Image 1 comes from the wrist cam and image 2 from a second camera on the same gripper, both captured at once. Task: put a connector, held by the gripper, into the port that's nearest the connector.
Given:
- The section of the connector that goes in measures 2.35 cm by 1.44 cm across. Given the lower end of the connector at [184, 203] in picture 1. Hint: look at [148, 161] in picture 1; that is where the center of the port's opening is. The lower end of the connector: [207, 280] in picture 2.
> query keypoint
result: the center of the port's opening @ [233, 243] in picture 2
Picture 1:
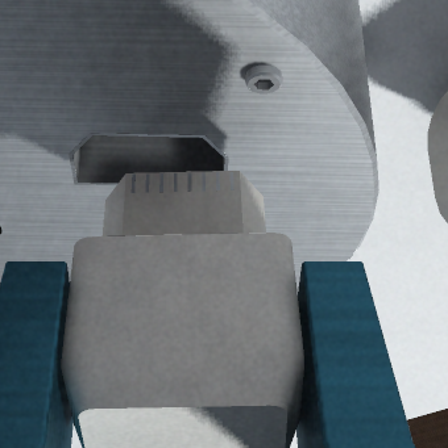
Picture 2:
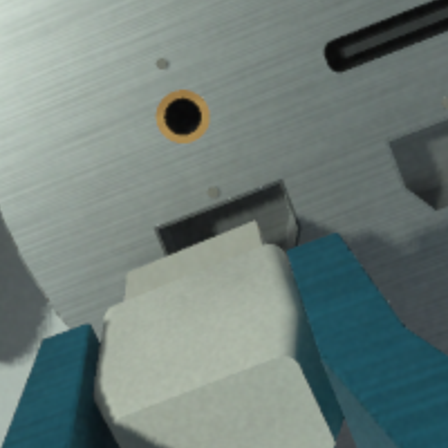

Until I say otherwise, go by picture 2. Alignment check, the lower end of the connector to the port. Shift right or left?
right
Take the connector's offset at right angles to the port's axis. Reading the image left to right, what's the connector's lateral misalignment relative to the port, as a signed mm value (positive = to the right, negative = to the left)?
-4.8 mm
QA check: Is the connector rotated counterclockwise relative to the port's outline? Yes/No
Yes
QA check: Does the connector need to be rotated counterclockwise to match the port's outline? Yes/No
No
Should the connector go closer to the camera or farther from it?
Closer
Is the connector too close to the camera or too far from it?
Too far
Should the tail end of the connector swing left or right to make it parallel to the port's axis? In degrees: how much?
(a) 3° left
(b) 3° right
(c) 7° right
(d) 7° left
a
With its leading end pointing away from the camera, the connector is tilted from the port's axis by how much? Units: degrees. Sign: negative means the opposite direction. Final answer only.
-12
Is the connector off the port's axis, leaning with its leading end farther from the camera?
no
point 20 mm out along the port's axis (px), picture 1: [142, 280]
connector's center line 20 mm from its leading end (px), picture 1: [184, 318]
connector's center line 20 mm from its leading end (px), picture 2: [215, 352]
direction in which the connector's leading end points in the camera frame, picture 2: [-0.01, -0.30, 0.95]
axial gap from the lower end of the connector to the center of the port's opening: 8.5 mm
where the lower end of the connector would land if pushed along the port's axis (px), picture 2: [208, 265]
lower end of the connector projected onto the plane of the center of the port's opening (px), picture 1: [185, 154]
